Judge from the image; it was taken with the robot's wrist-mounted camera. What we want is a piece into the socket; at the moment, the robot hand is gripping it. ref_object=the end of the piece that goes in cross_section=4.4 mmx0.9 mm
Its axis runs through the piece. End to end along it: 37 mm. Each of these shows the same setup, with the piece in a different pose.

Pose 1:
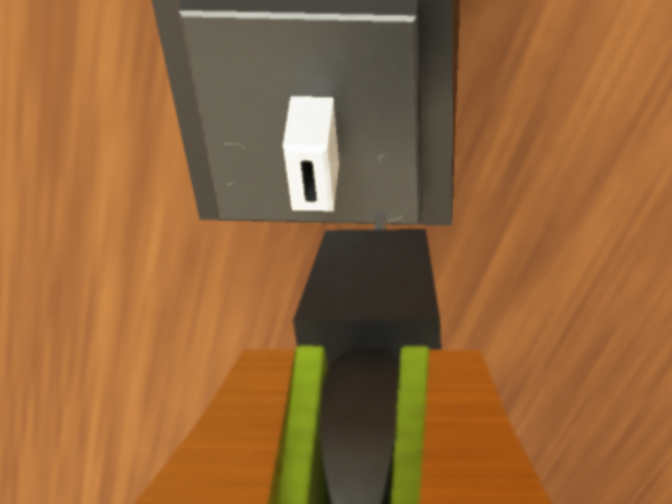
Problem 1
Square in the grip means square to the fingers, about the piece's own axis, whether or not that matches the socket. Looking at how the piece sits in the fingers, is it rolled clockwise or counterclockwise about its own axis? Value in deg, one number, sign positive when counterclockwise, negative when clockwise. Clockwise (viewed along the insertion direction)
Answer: 0

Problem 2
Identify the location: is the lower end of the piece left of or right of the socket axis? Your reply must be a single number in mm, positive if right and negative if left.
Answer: 6.8

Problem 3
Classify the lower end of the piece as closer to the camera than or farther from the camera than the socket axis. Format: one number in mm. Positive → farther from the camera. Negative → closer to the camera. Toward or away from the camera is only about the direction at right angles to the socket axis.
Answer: 4.1

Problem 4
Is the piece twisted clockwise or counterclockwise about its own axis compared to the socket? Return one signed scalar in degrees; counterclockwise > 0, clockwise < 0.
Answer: 2
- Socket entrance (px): [308, 181]

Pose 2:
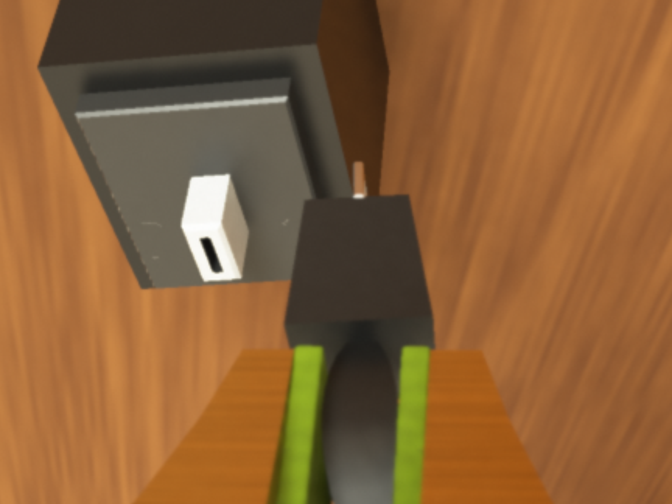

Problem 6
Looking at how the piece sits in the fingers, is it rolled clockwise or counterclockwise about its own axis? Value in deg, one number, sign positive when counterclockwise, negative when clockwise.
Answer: 0

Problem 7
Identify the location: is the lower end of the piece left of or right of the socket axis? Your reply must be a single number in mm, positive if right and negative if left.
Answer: 12.1

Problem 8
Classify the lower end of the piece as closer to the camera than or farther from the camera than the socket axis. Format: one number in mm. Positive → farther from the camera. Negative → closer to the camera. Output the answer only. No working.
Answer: -13.0

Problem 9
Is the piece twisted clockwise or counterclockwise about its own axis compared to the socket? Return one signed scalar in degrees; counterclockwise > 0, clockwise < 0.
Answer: -5
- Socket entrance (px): [211, 255]

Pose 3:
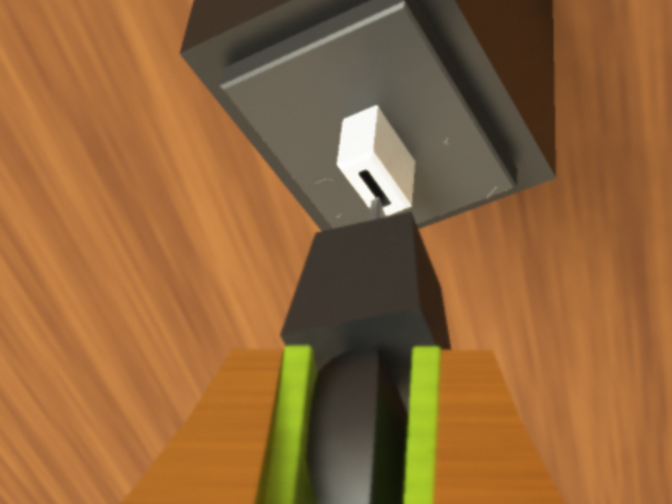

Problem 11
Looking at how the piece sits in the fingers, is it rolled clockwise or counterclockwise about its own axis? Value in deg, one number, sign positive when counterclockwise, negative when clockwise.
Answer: 15

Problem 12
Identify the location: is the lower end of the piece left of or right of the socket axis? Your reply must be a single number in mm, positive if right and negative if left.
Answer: 0.9

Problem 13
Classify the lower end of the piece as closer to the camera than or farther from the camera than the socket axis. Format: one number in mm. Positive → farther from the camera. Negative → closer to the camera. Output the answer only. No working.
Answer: -1.2

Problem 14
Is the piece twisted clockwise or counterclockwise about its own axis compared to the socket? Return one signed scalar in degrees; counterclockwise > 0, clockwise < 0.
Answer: -12
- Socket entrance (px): [374, 188]

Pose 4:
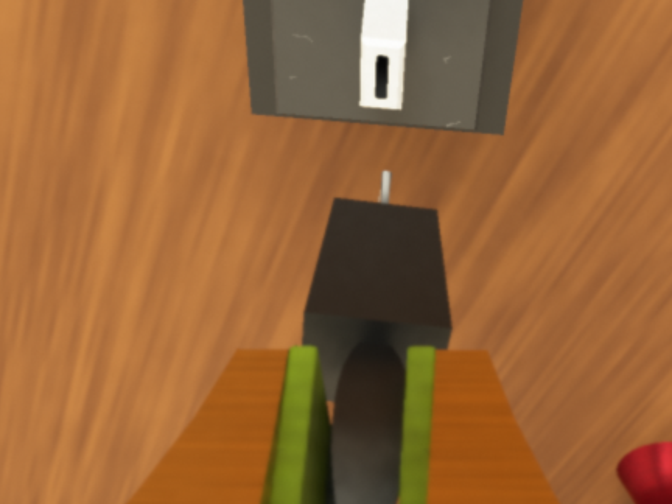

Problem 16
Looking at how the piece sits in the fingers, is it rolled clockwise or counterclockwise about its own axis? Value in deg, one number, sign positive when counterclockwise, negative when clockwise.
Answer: -9

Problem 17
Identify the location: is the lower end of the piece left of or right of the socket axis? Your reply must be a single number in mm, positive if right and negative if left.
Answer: 1.1

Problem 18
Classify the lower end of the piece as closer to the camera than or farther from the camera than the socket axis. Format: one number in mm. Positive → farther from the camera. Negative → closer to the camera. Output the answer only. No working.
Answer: 5.3

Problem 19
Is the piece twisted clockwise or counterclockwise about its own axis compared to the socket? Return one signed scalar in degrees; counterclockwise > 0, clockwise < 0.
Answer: -3
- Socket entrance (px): [381, 77]

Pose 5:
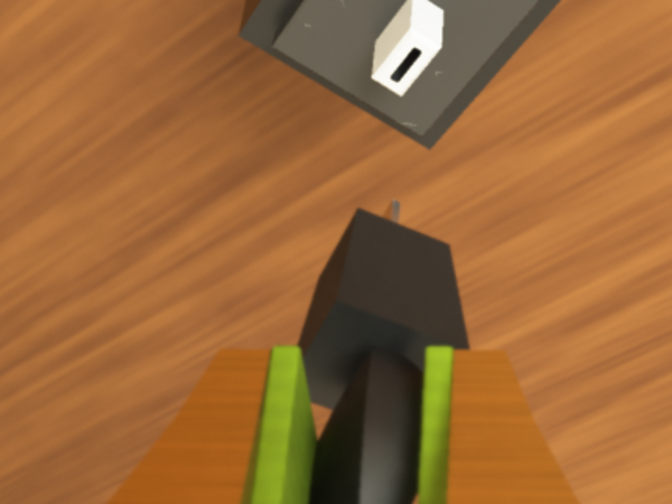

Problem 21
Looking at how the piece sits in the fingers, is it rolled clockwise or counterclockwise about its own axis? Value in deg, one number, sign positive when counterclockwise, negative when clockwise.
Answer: -28

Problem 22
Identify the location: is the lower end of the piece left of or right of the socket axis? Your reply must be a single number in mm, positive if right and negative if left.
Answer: -0.6

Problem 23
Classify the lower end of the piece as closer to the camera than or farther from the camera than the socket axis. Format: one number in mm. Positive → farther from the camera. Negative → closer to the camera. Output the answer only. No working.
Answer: -1.2

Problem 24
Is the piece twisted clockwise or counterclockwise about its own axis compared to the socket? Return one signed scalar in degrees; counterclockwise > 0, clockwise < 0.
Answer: 9
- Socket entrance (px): [405, 65]
